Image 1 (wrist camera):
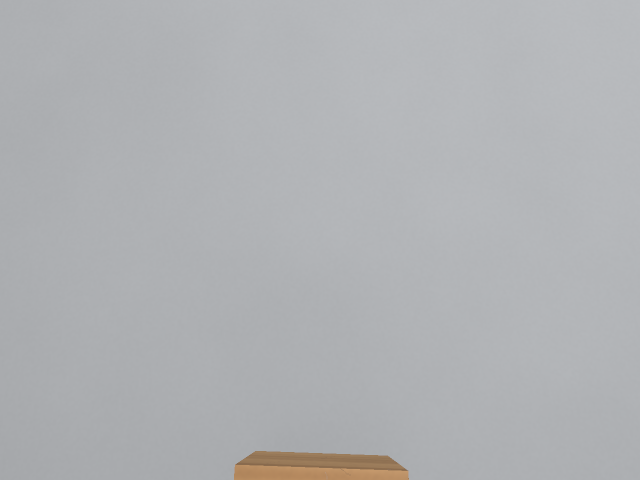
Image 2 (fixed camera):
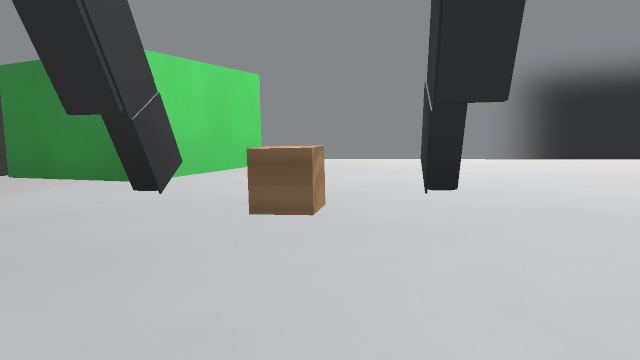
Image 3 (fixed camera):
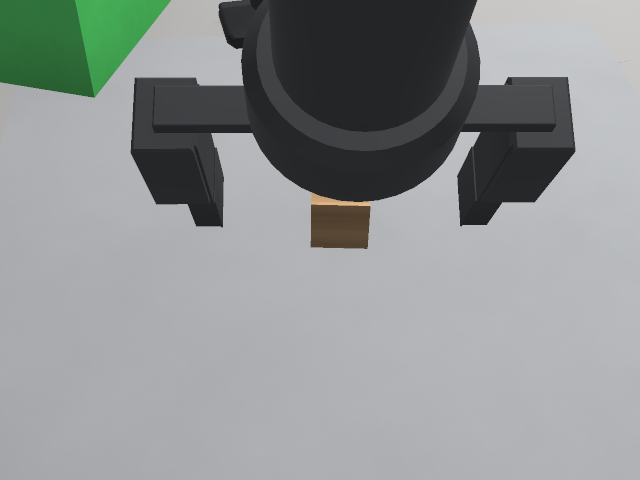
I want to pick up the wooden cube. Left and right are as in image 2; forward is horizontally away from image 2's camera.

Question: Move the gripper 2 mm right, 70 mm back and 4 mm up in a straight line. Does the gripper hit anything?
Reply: No.
